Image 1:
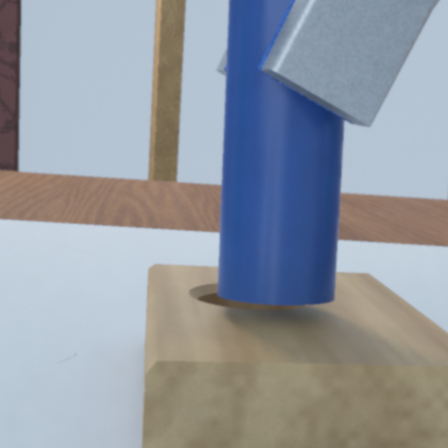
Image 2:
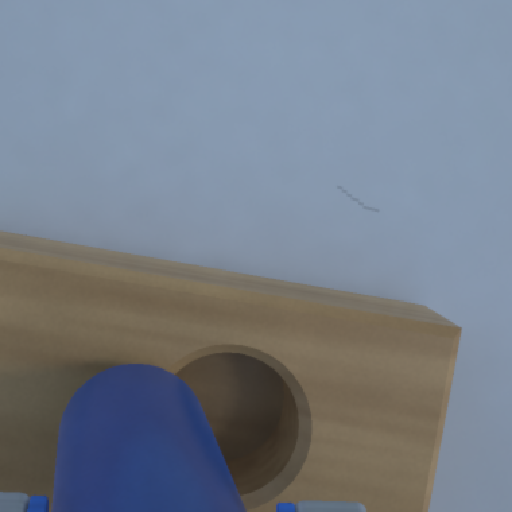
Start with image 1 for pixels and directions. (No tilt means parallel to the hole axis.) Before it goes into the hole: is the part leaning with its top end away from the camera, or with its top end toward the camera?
away

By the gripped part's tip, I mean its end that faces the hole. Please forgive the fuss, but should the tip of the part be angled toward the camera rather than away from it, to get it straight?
No

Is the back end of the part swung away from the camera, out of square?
Yes

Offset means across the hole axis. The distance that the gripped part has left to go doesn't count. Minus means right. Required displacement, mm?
6 mm

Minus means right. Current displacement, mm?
-6 mm

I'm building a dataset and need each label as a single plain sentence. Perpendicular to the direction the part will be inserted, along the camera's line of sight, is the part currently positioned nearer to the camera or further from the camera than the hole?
It is positioned nearer to the camera.

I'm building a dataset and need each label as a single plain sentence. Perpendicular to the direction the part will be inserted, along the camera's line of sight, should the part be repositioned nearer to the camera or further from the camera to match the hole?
It should be repositioned further from the camera.
